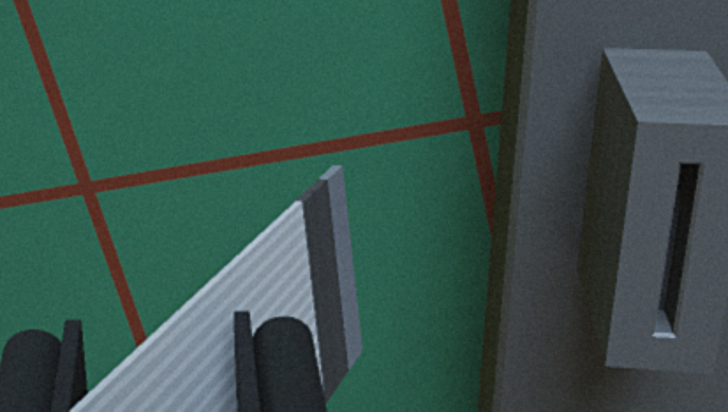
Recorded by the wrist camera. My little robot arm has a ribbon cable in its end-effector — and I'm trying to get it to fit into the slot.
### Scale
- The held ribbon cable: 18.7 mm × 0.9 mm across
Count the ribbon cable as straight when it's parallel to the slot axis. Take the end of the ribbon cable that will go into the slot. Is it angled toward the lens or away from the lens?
Away from the lens

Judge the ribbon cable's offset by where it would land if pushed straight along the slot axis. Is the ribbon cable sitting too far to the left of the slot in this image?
Yes

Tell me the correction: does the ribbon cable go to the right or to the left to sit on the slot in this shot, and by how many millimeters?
To the right, 31 millimeters

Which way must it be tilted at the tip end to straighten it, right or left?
left

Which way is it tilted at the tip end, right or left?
right

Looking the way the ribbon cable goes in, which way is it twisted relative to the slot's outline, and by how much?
Counterclockwise, 9°

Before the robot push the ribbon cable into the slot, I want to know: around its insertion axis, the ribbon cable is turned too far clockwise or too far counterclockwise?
Too far counterclockwise
